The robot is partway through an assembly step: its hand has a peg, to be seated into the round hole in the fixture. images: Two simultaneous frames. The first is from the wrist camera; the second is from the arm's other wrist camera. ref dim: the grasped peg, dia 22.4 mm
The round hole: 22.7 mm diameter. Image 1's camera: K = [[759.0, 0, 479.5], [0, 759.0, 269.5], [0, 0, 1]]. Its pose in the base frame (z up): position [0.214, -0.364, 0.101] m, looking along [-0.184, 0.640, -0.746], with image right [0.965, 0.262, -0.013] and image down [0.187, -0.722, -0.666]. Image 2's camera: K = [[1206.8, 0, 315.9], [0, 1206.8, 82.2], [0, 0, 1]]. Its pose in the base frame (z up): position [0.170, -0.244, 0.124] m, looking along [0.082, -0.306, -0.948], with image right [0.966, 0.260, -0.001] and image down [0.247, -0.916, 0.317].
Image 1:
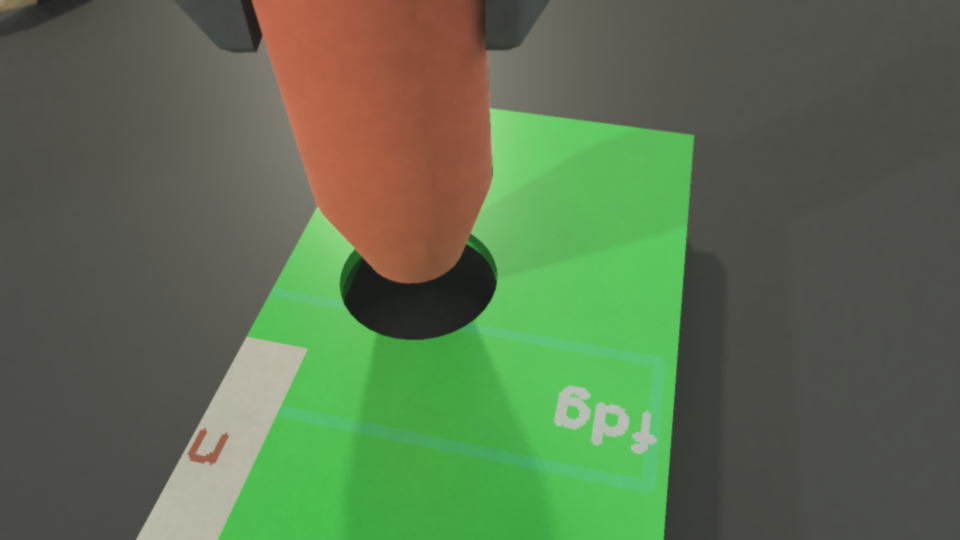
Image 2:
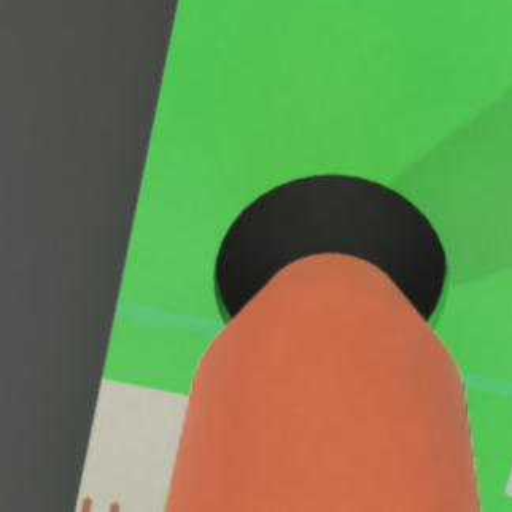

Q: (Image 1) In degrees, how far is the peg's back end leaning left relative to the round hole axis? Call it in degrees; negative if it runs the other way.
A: +2
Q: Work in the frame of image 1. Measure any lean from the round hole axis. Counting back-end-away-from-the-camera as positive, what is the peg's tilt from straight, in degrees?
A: -3 degrees
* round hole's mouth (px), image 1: [418, 276]
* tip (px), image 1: [415, 244]
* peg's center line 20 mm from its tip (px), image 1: [395, 133]
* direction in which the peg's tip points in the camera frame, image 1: [0.05, 0.62, 0.78]
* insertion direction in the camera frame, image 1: [0.01, 0.67, 0.75]
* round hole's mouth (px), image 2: [331, 282]
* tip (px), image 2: [331, 318]
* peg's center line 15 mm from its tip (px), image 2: [327, 422]
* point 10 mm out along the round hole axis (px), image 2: [332, 336]
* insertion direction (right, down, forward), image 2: [0.00, -0.32, 0.95]
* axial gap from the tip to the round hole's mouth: 6.8 mm
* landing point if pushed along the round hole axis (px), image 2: [330, 283]
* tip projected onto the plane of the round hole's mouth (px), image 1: [418, 276]
